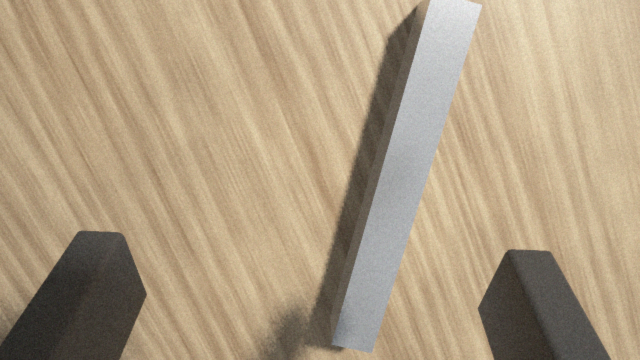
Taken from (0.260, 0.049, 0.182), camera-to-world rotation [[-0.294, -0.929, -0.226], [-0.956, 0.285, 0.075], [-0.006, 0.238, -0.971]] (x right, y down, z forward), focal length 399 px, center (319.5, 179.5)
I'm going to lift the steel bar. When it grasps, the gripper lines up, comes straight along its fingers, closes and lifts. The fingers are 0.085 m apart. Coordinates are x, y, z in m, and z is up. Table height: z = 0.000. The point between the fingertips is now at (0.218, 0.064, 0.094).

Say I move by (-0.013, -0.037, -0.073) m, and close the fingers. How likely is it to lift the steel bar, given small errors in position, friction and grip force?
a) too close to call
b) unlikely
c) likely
a

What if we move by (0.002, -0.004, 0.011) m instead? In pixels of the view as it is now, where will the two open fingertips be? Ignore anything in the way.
(128, 275) and (528, 292)
